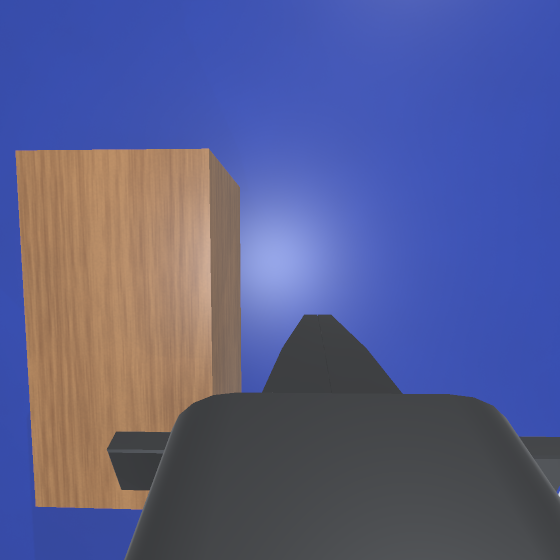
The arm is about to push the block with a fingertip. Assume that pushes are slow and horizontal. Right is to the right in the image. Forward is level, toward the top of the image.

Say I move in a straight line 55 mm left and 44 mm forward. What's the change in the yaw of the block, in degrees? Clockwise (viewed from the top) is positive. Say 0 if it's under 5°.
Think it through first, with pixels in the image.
The push goes from (317, 324) to (180, 214).
In the image, it goes mostly left.
The center of mass is at (156, 318). Projected to the push's height, it's at (149, 321).
The push's line passes above the center of mass.
Pushing left, above the center of mass, turns it counterclockwise.
Answer: -25

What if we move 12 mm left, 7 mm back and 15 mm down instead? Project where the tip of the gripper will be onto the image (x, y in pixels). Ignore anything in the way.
(288, 332)

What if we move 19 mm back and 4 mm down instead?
(316, 367)

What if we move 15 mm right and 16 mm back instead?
(353, 365)
